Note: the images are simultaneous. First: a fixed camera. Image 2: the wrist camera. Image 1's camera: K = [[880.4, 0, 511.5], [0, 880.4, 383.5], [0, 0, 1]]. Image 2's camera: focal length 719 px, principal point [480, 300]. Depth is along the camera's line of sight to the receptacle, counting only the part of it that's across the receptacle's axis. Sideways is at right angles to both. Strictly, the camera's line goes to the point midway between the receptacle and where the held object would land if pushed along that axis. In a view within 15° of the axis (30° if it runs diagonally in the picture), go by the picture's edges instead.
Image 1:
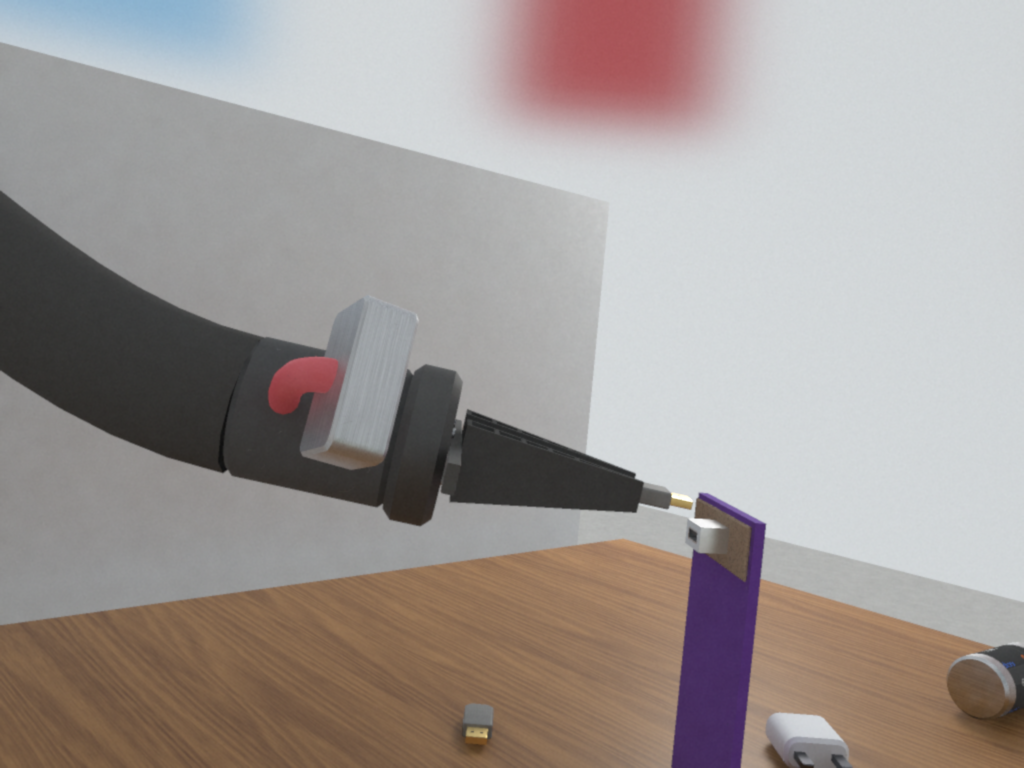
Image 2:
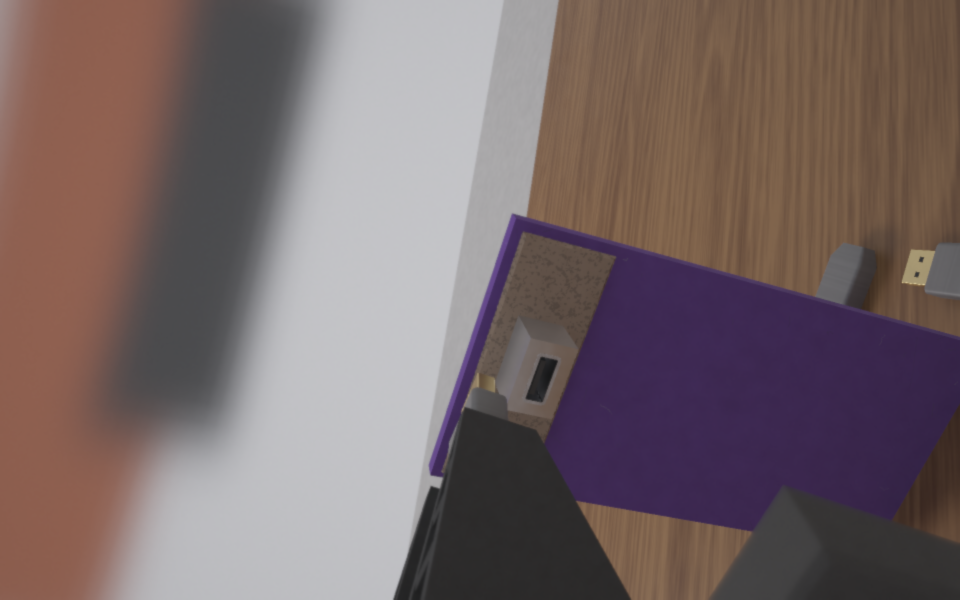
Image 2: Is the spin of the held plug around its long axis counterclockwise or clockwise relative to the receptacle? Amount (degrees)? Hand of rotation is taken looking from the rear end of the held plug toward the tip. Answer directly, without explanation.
3° clockwise
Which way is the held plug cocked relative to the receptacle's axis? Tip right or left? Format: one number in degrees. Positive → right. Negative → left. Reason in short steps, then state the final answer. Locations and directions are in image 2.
Tip at [477, 394]
10 mm back along its center line: [477, 416]
If it were straight, that would be at [484, 415]
The difference has a component of 6.5 px left
At about 4.27 px/mm, that's 6.5 / 4.27 = 1.5 mm
Its rear end leans asin(1.5 / 10) = 9° that way, so its tip points right
So: +9
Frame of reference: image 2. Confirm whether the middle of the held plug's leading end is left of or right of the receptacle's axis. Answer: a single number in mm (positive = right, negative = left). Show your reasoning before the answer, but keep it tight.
Tip at [477, 394], receptacle at [541, 379]
Gap along the axis ≈ 0.8 mm
Pushed straight in, it lands at [477, 393]
Its miss has a component of 64.5 px left
Scale that way ≈ 4.01 px/mm
Offset = 64.5 / 4.01 = 16.1 mm
So: -16.1
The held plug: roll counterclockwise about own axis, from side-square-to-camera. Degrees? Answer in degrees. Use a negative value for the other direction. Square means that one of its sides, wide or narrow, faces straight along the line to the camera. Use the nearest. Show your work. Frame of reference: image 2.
Across its tip, its midline runs from [469, 392] to [486, 397]
Square to the camera, that would run from [468, 394] to [486, 394]
So it's rolled about 20° clockwise
So: -20
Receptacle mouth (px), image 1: [692, 535]
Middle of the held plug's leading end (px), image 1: [689, 503]
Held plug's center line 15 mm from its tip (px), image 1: [661, 497]
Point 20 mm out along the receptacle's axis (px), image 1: [654, 532]
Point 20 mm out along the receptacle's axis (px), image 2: [562, 420]
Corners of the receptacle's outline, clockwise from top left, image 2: [540, 356], [558, 360], [542, 402], [524, 399]
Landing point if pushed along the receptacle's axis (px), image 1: [691, 503]
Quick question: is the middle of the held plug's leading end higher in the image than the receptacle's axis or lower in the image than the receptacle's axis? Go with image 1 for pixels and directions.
Higher
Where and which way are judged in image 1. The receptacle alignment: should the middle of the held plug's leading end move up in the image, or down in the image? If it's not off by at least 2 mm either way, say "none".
Down
